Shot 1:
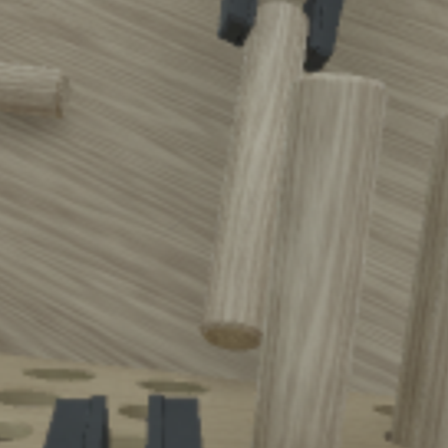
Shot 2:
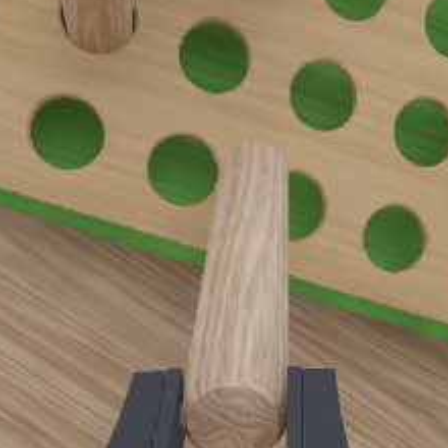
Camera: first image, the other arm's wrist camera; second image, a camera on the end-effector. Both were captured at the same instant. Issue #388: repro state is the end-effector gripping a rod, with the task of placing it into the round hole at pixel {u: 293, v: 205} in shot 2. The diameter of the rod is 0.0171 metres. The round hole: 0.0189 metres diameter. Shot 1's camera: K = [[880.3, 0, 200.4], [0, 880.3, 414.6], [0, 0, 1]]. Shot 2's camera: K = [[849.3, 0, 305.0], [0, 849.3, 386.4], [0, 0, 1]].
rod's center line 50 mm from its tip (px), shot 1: [256, 172]
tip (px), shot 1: [231, 339]
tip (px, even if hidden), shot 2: [254, 172]

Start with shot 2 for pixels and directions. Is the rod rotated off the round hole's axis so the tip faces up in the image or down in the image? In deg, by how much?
up, 29.6 degrees

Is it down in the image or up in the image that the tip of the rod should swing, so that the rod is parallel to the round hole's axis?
down
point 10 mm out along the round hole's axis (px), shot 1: [177, 348]
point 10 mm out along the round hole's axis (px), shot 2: [300, 201]
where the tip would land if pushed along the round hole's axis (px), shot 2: [246, 179]
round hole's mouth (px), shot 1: [173, 385]

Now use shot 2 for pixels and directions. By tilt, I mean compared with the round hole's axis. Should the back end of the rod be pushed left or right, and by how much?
Right, 9.7°

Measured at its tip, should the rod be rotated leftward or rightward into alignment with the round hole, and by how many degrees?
Leftward, 9.7°

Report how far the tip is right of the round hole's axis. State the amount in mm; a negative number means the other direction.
-12.7

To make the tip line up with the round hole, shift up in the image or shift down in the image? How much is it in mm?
down, 6.6 mm
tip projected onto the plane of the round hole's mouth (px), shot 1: [225, 393]
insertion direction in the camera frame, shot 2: [-0.21, -0.11, 0.97]
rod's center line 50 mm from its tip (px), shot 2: [246, 266]

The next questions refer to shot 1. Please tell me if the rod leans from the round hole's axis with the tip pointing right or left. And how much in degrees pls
left, 3.5 degrees

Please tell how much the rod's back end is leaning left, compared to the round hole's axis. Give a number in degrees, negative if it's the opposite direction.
-3.5
